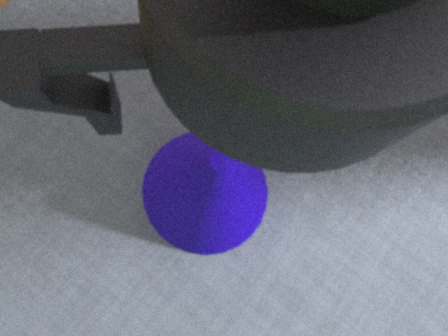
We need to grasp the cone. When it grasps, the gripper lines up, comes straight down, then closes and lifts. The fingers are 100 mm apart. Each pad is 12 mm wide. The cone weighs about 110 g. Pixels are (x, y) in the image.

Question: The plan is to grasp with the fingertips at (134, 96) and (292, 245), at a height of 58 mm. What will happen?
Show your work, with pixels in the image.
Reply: Way in: clear.
The fingers overlap it by 18 mm from their tips.
Width at the pads: 22 mm
Once gripped, the pads press on it about 25° from head-on.
Weight: about 110 g
Center of mass: (207, 184), 0 mm horizontally from the middle of where it's gripped
The pads can hold that.
Answer: It's held firmly, and lifts cleanly.
